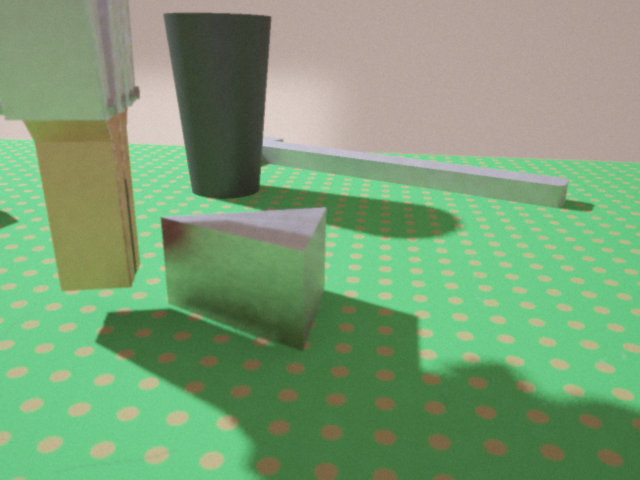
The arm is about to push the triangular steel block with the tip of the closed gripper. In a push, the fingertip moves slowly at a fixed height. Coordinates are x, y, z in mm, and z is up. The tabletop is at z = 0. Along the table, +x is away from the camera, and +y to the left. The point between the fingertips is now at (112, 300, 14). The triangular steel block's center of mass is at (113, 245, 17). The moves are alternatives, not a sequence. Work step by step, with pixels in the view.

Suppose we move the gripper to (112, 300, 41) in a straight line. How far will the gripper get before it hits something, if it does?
Path of the gripper's tip: (103, 276) to (92, 198)
Height above the table: 14 mm to 41 mm
Nothing is in the way.
Answer: All the way

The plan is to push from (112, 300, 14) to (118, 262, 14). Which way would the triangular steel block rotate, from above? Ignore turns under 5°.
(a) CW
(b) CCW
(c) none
Center of mass: (263, 269)
Path: (103, 276) to (218, 270)
Looking along the push, its line passes 8 mm left of the center of mass.
Pushing on the left turns it clockwise.
Answer: a

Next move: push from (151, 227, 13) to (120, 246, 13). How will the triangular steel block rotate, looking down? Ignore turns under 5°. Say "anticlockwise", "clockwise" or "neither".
Center of mass: (263, 269)
Path: (315, 242) to (263, 271)
Looking along the push, its line passes 5 mm right of the center of mass.
The fingertip meets that side 45° from head-on, so it slides along it, and the force ends up near the center of mass.
Answer: neither

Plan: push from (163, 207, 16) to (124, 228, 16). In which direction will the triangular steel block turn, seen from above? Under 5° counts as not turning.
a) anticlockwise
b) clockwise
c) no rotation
Center of mass: (263, 269)
Path: (361, 227) to (311, 260)
Looking along the push, its line passes 9 mm left of the center of mass.
Pushing on the left turns it clockwise.
Answer: b

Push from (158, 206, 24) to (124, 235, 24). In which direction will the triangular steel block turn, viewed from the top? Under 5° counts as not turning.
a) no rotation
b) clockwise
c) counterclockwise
Center of mass: (263, 269)
Path: (366, 213) to (292, 240)
The line of the push goes through the center of mass.
The fingertip meets that side 46° from head-on, so it slides along it, and the force ends up left of the center of mass.
That turns it clockwise.
Answer: b

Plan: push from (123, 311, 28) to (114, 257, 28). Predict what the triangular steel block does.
Center of mass: (263, 269)
Path: (79, 226) to (227, 237)
The line of the push goes through the center of mass.
That leaves almost no lever to turn it.
Answer: It slides along with almost no turn.
